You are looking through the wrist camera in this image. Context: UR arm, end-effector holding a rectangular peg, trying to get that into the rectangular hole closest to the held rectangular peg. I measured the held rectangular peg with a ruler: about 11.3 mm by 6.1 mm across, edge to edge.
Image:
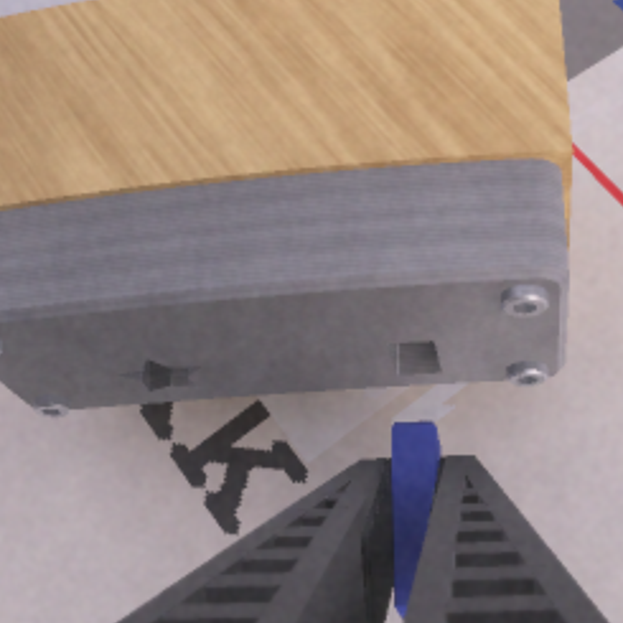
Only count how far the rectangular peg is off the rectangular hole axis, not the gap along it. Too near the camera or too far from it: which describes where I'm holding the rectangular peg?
Too far from it.
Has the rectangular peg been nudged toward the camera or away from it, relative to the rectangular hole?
Away from it
